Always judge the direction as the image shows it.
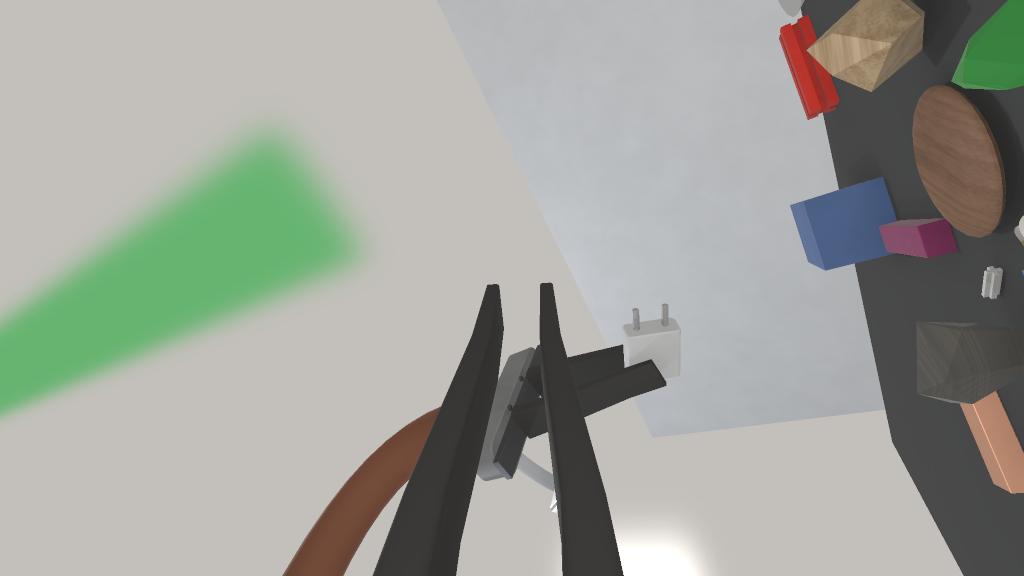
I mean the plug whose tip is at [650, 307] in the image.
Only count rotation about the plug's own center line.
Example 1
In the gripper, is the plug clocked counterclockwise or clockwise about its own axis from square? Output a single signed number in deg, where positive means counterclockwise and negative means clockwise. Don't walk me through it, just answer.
17
